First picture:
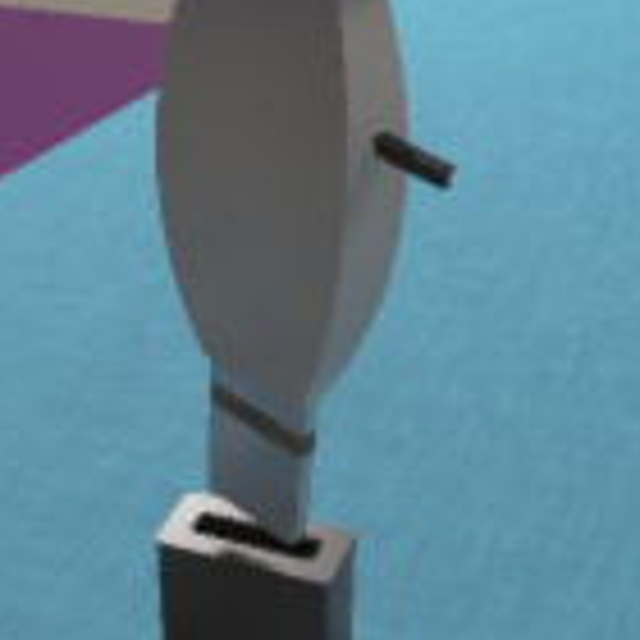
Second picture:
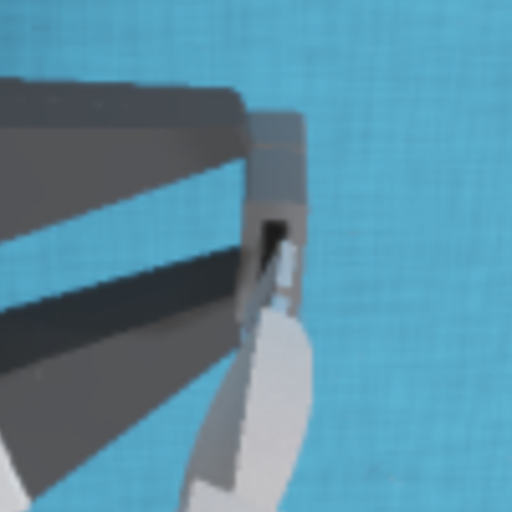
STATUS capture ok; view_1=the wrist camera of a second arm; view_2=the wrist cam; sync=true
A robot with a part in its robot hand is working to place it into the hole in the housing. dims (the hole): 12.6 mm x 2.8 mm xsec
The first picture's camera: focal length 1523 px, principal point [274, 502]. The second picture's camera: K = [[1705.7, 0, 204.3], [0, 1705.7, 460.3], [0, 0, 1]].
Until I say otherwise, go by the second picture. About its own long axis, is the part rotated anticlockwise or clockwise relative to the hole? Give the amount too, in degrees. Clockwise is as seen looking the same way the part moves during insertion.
22° clockwise
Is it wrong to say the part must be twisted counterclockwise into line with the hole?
No
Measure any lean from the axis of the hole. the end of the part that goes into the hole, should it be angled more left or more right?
left
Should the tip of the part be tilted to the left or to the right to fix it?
The tip should be tilted to the left.
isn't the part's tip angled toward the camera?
yes
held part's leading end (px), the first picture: [255, 512]
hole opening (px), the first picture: [256, 536]
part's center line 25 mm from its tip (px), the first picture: [268, 307]
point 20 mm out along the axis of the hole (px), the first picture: [255, 368]
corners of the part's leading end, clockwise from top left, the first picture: [208, 488], [222, 479], [304, 535], [290, 545]
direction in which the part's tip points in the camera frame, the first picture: [-0.05, 0.73, 0.68]
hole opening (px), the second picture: [271, 264]
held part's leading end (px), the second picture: [270, 275]
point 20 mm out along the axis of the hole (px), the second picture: [271, 334]
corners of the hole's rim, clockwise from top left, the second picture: [264, 222], [285, 223], [278, 305], [258, 304]
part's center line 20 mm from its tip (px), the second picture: [257, 357]
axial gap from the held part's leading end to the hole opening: 3.2 mm
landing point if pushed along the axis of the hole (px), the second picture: [271, 264]
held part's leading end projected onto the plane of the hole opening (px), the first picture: [255, 536]
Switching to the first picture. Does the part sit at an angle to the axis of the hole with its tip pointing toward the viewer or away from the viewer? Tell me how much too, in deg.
6° away
